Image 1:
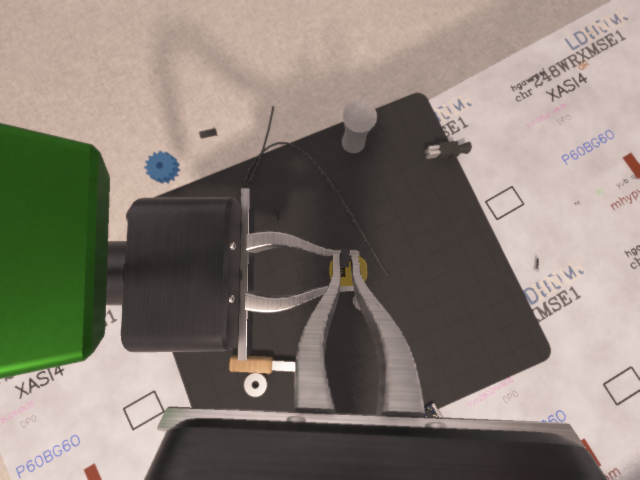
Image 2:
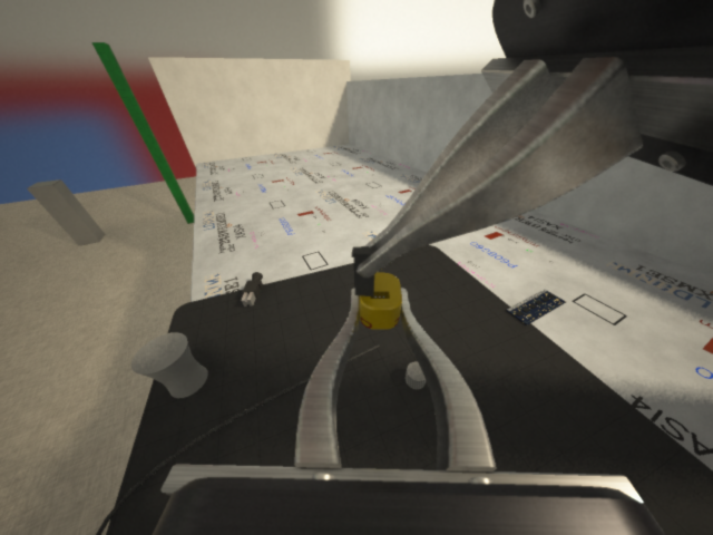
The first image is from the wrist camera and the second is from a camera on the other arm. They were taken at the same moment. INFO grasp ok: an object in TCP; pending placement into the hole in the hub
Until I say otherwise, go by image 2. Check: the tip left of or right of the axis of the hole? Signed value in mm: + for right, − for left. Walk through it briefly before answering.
Tip at [364, 293], hole at [379, 295]
Gap along the axis ≈ 0.7 mm
Pushed straight in, it lands at [364, 294]
Its miss has a component of 15.3 px left
Scale that way ≈ 2.05 px/mm
Offset = 15.3 / 2.05 = 7.5 mm
Final answer: -7.5
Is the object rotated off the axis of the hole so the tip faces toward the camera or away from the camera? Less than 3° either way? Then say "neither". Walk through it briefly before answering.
If it were straight, the object would be seen about 44° from end-on
It's seen about 44° from end-on
Its tail end leans 44 - 44 = 0°
Final answer: neither
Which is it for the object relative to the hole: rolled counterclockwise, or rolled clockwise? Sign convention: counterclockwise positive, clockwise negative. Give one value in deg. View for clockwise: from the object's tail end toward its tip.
-5
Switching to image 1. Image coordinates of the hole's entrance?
[342, 270]
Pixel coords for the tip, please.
[342, 259]
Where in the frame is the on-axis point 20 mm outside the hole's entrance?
[343, 270]
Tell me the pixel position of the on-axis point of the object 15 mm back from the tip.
[344, 258]
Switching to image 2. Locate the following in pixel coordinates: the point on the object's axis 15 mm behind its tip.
[364, 269]
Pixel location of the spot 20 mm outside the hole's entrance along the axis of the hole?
[382, 262]
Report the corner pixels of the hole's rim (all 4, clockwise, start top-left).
[370, 291], [389, 291], [390, 298], [370, 298]
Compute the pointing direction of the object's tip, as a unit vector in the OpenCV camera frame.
[0.02, 0.74, 0.68]
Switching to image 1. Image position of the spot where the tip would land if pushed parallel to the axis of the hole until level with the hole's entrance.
[342, 259]
